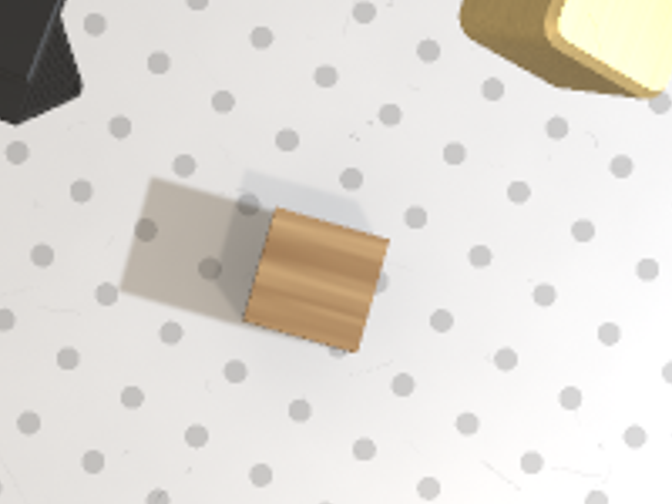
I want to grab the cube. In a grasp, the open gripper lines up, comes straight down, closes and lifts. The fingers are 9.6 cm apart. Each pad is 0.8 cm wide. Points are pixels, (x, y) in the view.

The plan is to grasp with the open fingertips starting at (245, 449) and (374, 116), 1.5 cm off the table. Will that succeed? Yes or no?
Yes
